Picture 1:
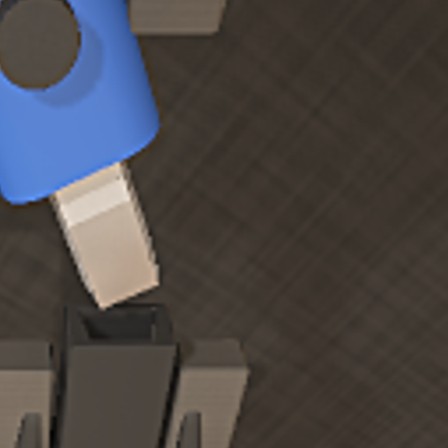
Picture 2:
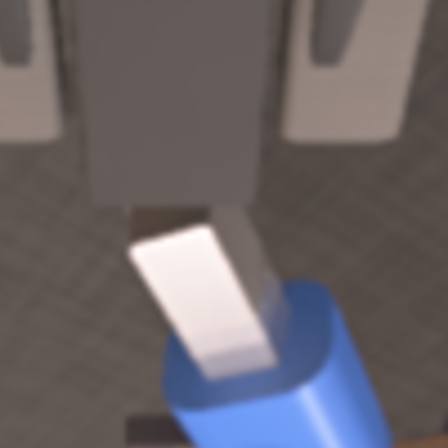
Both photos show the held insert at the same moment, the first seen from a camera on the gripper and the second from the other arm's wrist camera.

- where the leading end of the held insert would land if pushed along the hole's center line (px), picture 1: (119, 323)
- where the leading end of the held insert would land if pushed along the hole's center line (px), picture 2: (171, 156)
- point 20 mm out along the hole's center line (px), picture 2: (170, 320)
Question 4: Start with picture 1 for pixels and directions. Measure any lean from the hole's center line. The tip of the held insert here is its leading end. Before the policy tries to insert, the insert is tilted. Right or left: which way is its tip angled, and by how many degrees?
Right, 23 degrees
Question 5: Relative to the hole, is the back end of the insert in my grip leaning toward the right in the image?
No
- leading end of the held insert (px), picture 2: (171, 210)
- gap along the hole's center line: 5.9 mm
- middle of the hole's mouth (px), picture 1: (119, 323)
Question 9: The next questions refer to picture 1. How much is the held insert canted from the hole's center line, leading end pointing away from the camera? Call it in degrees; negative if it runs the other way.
6
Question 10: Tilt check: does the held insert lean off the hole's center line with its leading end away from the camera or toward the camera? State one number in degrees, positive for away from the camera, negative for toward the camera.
6
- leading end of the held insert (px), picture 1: (124, 284)
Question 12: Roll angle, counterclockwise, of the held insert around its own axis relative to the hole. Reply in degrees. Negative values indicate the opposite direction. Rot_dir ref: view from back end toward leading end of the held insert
5
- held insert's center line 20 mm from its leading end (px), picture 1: (73, 143)
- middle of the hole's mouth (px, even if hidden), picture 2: (170, 157)
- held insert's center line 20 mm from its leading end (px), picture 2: (248, 350)
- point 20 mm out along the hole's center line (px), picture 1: (139, 177)
